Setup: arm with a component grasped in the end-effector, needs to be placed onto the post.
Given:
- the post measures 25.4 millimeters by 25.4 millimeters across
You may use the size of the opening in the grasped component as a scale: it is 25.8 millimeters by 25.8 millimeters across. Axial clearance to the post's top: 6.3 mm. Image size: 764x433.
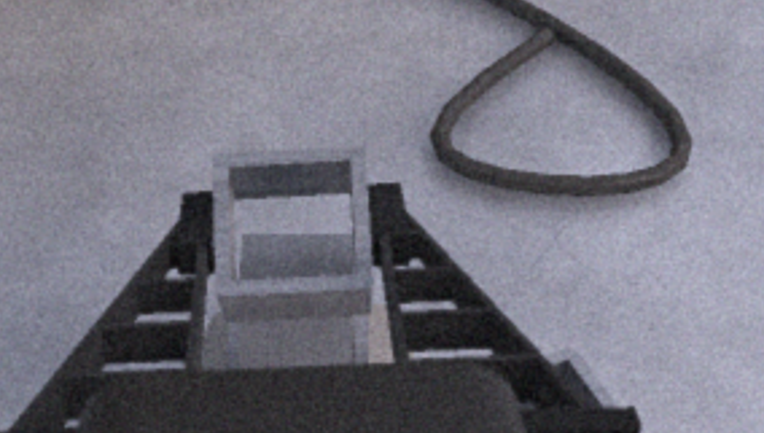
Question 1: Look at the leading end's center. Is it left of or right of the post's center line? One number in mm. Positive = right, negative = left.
-0.1
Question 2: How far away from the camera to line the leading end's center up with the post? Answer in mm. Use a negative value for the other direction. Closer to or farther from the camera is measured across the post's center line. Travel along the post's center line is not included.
-1.2
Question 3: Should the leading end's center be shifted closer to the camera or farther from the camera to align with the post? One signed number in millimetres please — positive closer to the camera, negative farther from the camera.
1.2
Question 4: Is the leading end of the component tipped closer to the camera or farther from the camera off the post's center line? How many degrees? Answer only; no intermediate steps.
22 degrees farther
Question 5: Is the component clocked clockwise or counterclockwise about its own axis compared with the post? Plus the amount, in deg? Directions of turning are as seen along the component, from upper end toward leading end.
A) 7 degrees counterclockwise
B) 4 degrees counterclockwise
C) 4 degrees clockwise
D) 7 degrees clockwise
B
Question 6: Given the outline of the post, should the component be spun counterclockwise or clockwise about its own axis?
Clockwise
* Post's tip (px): (295, 274)
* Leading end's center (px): (294, 250)
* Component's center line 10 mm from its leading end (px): (292, 232)
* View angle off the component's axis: 23 degrees
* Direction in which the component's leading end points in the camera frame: [0.06, 0.31, 0.95]
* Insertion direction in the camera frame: [0.05, 0.64, 0.76]
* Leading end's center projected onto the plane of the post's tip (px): (295, 270)
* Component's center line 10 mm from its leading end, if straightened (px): (292, 217)
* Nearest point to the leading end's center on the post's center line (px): (295, 254)
